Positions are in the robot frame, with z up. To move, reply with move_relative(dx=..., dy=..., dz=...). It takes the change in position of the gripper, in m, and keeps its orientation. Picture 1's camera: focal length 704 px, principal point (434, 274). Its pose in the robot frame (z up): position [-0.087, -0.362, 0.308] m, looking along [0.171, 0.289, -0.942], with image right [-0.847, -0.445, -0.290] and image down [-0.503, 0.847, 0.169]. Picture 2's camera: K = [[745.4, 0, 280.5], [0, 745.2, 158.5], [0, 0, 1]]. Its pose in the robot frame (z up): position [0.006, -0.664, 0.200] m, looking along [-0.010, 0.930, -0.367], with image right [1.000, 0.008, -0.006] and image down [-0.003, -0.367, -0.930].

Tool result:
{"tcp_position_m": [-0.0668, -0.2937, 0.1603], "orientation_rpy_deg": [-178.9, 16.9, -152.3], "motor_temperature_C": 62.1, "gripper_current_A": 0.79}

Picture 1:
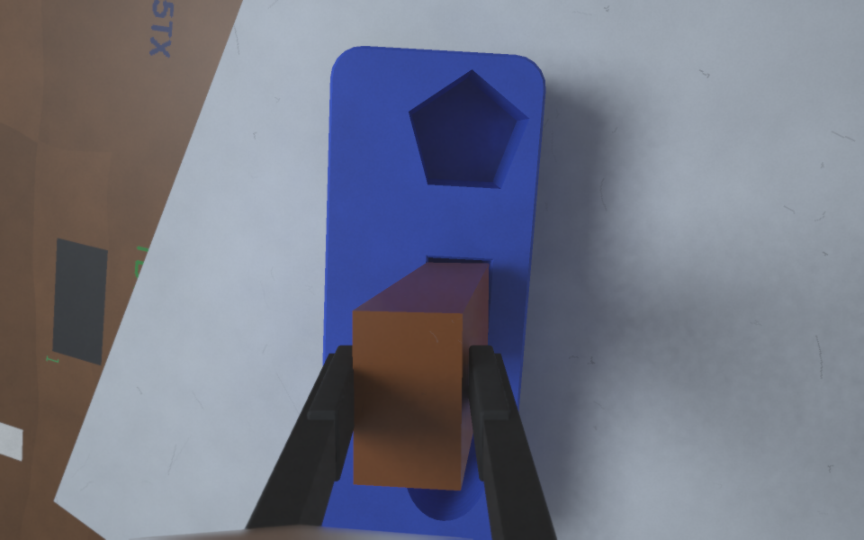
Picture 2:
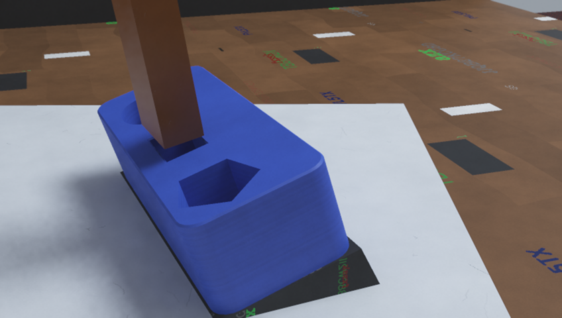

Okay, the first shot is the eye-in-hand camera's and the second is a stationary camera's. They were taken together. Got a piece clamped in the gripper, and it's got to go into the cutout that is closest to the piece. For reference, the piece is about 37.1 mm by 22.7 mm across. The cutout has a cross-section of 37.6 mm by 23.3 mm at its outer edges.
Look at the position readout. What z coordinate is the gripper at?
0.1603
